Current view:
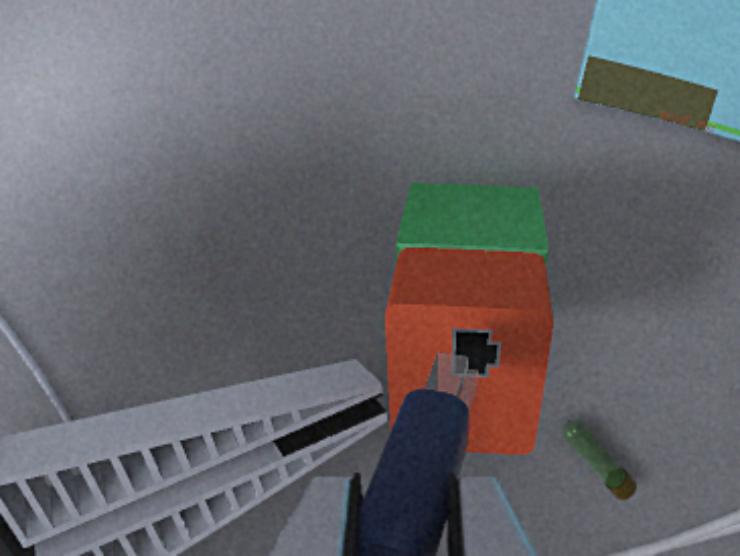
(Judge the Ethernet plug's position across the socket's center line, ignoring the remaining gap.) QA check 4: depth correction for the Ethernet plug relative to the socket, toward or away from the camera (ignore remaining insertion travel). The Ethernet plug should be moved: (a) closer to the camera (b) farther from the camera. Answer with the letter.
b
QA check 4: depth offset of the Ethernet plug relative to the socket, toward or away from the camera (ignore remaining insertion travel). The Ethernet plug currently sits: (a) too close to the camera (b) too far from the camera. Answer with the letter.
a
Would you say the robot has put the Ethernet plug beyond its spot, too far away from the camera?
No
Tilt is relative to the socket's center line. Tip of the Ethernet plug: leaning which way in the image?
Right
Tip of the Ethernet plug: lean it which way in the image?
Left
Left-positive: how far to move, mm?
-4 mm
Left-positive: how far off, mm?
4 mm
